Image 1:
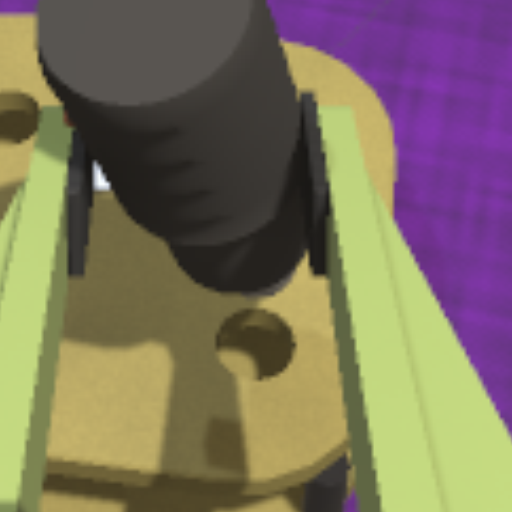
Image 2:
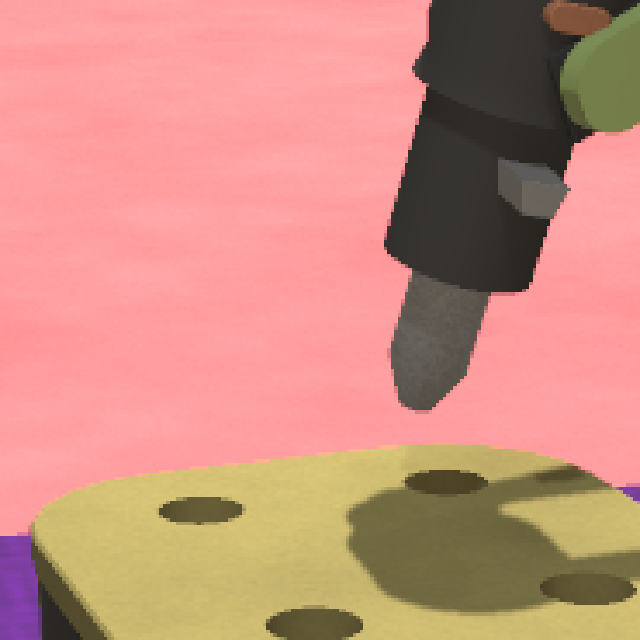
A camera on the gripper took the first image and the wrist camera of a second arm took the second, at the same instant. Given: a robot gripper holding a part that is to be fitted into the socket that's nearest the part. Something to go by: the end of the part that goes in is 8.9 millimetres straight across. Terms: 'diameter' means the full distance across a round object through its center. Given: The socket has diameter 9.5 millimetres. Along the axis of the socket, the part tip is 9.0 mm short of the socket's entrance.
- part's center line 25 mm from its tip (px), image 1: (225, 188)
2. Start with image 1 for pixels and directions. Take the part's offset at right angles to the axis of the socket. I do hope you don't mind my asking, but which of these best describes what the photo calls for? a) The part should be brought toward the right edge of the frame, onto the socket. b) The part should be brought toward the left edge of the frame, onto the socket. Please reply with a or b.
b
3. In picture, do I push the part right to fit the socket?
No
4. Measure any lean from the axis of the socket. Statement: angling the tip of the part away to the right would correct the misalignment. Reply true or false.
false
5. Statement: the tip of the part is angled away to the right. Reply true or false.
true
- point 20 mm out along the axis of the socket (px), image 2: (449, 304)
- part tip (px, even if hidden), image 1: (266, 277)
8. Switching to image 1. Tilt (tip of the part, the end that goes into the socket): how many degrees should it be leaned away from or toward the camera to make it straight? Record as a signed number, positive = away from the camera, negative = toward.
-11°
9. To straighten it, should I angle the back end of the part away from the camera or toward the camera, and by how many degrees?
Away from the camera, 11 degrees
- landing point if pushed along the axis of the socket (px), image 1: (264, 317)
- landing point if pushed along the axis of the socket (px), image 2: (414, 483)
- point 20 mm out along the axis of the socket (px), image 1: (259, 250)
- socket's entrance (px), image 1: (255, 343)
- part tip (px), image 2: (415, 404)
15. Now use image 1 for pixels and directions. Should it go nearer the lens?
Yes
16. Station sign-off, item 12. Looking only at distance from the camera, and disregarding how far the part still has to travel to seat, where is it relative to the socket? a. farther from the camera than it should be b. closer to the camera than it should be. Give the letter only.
a
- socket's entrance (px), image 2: (445, 482)
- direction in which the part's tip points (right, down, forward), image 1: [0.21, 0.57, 0.79]
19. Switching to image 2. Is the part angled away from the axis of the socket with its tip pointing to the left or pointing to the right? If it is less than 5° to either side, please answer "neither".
left
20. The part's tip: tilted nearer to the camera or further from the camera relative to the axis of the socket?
further
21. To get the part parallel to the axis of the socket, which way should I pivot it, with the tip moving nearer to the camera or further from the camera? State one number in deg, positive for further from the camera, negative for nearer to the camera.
-5
